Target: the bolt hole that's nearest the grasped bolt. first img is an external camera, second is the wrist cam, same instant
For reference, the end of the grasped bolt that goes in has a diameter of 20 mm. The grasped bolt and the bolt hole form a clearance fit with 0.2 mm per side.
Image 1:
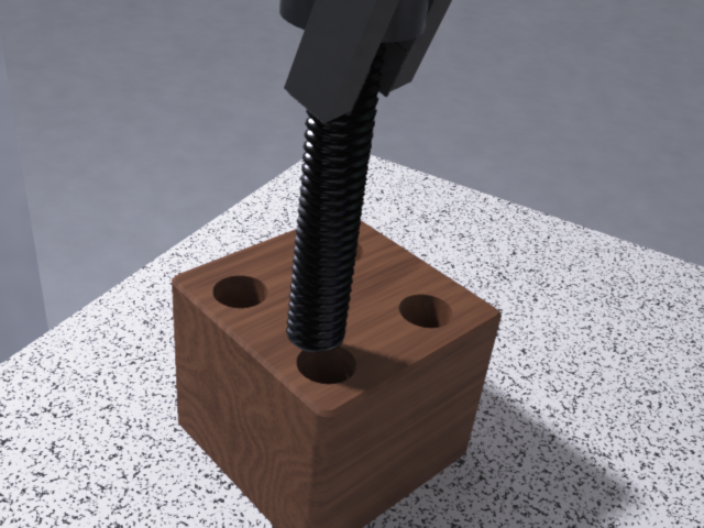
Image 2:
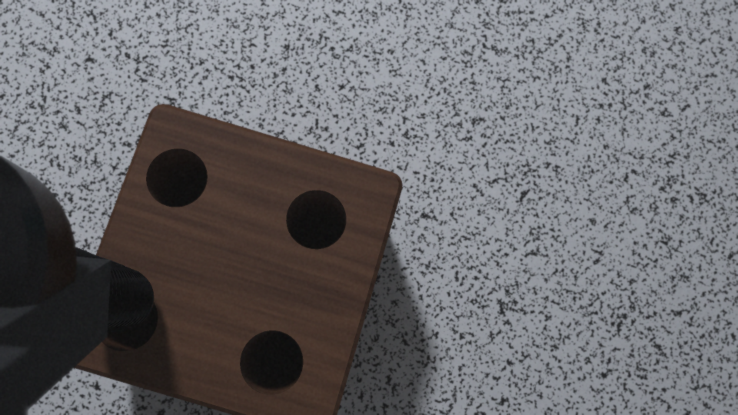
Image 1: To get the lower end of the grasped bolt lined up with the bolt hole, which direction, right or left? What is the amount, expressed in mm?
right, 5 mm
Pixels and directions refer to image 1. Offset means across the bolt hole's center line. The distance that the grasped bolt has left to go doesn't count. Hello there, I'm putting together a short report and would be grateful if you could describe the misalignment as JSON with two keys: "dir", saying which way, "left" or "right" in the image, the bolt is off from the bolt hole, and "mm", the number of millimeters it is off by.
{"dir": "left", "mm": 5}
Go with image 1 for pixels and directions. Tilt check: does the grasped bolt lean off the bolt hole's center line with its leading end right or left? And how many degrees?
left, 1°
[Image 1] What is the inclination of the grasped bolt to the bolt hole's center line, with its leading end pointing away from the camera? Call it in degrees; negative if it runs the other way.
-2
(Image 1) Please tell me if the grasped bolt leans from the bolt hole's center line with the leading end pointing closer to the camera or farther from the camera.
closer
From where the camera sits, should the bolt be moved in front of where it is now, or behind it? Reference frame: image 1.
in front
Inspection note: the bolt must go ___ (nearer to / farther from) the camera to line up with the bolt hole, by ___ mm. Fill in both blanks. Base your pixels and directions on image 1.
Nearer to, 4 mm
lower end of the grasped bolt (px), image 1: (315, 335)
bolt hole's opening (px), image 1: (326, 363)
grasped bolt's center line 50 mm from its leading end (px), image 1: (330, 204)
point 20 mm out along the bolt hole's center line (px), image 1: (331, 316)
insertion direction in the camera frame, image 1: [-0.09, 0.81, 0.57]
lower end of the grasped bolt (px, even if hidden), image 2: (122, 299)
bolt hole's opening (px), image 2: (125, 319)
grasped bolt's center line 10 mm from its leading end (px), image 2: (114, 297)
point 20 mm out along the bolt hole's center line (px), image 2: (106, 317)
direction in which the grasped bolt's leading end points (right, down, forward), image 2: [-0.10, 0.18, 0.98]
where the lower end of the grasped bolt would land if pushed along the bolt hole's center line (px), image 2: (130, 300)
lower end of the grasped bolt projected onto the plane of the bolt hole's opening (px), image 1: (313, 354)
